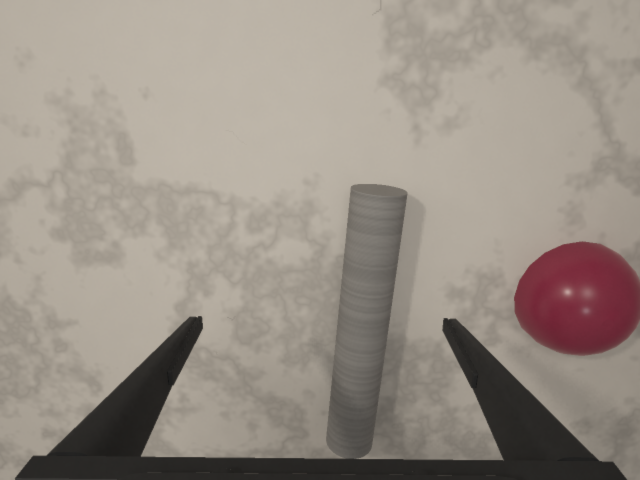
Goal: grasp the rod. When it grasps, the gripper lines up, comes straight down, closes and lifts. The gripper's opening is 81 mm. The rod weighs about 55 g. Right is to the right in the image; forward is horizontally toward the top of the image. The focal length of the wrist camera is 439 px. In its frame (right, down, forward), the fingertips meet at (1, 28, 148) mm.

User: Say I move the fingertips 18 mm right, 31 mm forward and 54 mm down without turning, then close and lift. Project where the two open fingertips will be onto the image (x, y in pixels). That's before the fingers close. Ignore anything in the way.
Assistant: (271, 196) and (458, 197)

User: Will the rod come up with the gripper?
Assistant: Yes
